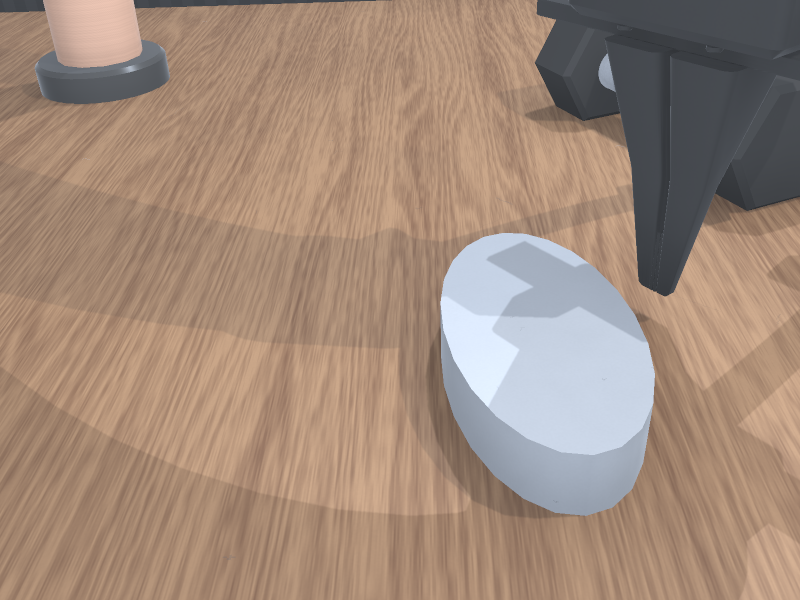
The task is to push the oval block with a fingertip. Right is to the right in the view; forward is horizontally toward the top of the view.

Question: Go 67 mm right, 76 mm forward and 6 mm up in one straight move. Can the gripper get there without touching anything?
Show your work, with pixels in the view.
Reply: Path of the gripper's tip: (655, 289) to (761, 185)
Height above the table: 11 mm to 17 mm
After 91 mm, a finger hits the dumbbell at (743, 153).
Answer: No.
